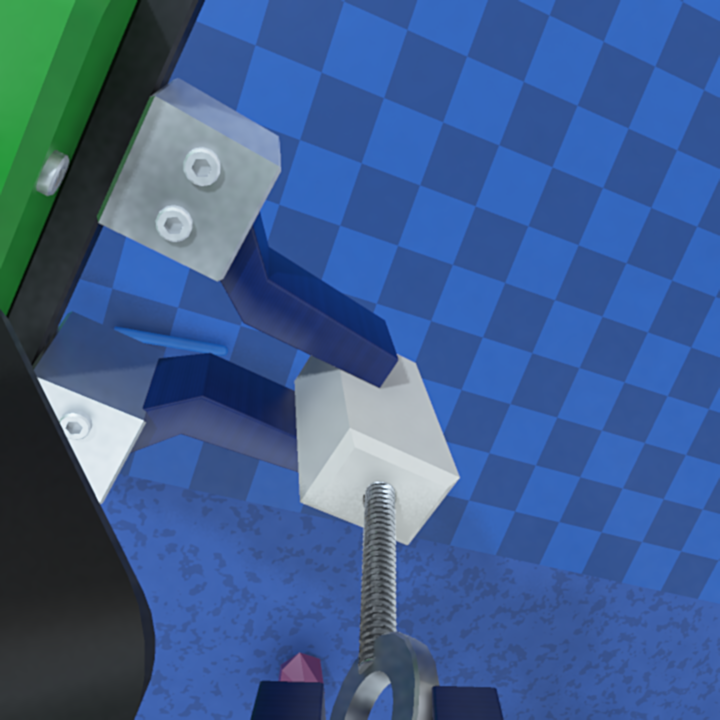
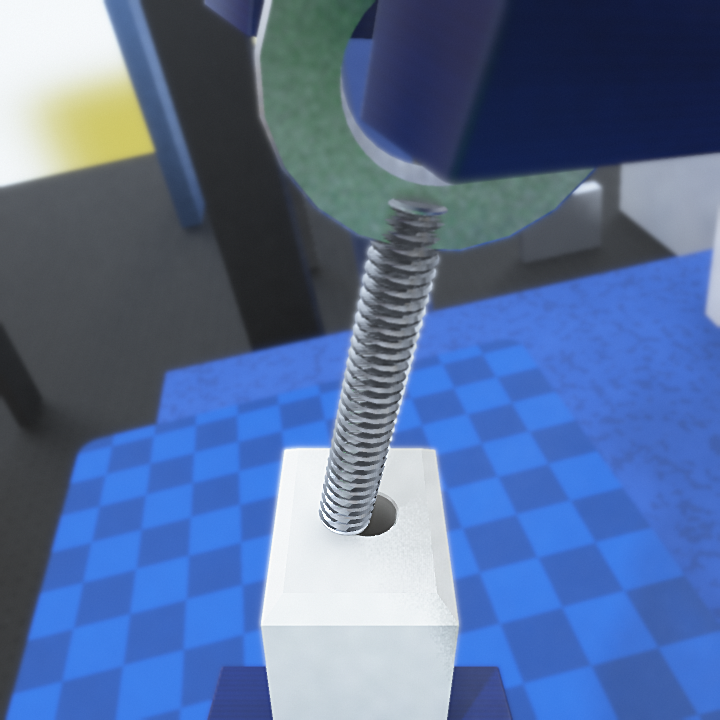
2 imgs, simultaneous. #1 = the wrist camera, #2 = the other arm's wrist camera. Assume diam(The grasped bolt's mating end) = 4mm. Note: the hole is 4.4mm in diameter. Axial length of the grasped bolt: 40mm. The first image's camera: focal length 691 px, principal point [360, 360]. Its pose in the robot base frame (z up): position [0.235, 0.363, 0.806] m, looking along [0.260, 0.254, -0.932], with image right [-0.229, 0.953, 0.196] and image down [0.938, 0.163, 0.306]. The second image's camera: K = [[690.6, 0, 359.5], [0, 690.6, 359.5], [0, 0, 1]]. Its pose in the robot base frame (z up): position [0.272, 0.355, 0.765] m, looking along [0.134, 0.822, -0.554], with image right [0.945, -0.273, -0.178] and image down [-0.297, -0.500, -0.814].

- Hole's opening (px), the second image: [367, 512]

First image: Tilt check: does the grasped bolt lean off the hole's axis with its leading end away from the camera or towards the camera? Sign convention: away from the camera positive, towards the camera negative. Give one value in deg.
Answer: -4
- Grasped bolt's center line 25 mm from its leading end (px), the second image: [414, 205]
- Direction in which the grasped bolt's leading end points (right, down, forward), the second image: [-0.16, 0.78, 0.61]
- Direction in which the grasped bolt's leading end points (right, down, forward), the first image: [0.03, -0.54, 0.84]
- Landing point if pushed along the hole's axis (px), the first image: [379, 487]
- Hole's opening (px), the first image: [379, 499]
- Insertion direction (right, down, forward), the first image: [-0.11, -0.45, 0.89]
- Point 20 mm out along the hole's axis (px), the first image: [403, 617]
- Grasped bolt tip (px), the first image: [380, 491]
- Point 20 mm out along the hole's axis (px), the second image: [370, 275]
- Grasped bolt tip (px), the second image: [344, 515]

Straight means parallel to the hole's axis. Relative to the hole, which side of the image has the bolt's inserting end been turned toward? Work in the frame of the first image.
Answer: Right

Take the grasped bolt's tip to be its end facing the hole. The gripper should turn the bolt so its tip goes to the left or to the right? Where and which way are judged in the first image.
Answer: So the tip goes to the left.
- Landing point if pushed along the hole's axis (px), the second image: [344, 523]

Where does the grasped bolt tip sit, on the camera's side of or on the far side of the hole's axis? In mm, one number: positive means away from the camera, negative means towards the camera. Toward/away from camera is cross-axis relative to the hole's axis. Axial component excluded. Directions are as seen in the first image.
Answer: -2.0

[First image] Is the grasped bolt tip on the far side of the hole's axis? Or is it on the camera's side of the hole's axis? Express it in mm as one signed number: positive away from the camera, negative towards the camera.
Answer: -2.0
